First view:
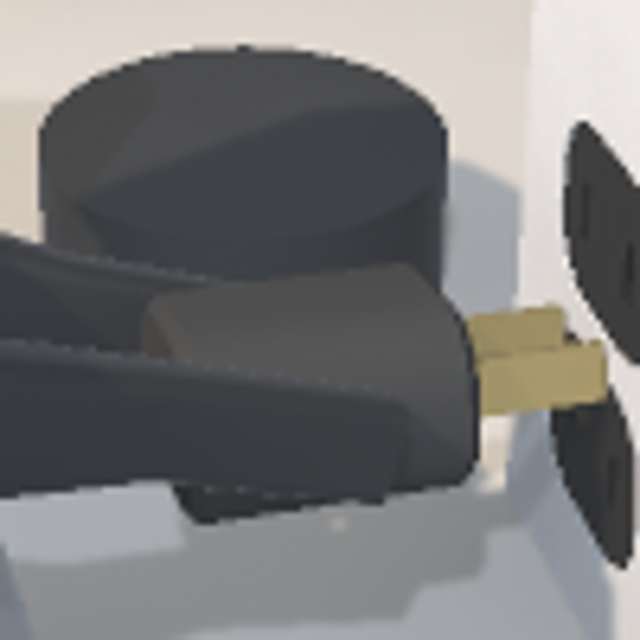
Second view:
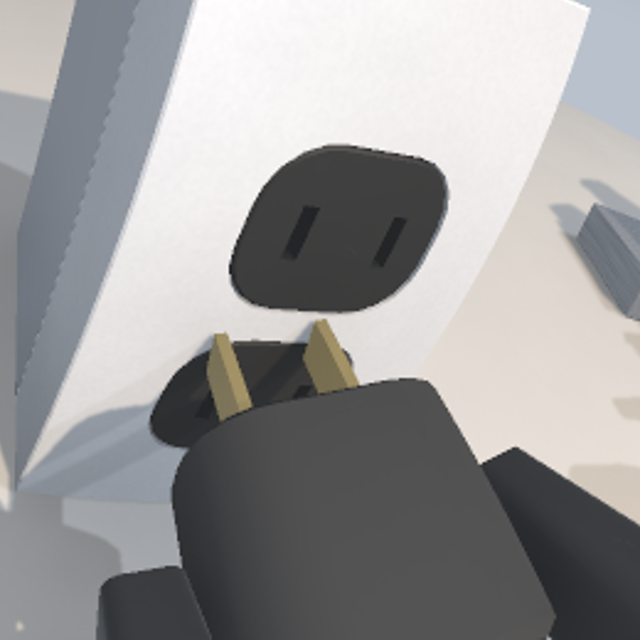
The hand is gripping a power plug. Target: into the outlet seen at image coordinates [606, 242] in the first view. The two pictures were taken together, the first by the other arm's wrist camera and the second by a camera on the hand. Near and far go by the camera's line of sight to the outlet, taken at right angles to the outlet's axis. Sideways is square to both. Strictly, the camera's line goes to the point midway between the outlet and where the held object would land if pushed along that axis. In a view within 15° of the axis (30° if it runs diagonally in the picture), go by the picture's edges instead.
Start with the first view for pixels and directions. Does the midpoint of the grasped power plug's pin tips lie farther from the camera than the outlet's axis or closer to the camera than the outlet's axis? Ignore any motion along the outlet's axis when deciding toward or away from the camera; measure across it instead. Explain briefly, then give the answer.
The first view: tip at x=584, y=350, outlet at x=606, y=242
The second view: tip at x=265, y=344, outlet at x=346, y=239
Let g be the gap along the axis, d the offset away from the first view's camera, and s the offset downward in the first view
s ≈ 11.0 mm
In the first view it looks 4.0 mm out along the axis: 0.94 g + 0.34 d - 0.01 s = 4.0
In the second view it looks -14.7 mm across the axis (right is positive): -0.93 d - 0.35 s = -14.7
Solving: g = 0.2 mm, d = 11.7 mm
Final answer: Farther
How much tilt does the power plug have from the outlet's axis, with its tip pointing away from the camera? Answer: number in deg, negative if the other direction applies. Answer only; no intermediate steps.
0
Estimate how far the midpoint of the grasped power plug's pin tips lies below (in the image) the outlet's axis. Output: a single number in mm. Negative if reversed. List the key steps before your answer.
Tip at x=584, y=350, outlet at x=606, y=242
Gap along the axis ≈ 0.2 mm
Pushed straight in, it lands at x=585, y=350
Its miss has a component of 103.9 px down in the image
Scale that way ≈ 9.44 px/mm
Offset = 103.9 / 9.44 = 11.0 mm
Final answer: 11.0
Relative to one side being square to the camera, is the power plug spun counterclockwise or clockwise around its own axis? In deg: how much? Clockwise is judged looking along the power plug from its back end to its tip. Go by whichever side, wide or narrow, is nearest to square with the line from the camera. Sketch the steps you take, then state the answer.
Across its tip, its midline runs from x=583, y=322 to x=585, y=377
Square to the camera, that would run from x=580, y=321 to x=588, y=379
So it's rolled about 21° clockwise
Final answer: Clockwise, 21°
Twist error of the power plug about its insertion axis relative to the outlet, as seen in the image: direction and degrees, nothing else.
counterclockwise 14°
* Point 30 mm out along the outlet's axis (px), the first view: x=330, y=277
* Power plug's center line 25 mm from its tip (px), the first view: x=363, y=381
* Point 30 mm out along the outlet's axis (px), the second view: x=477, y=444
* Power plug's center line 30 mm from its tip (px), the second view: x=346, y=559
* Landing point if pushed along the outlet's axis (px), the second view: x=265, y=343
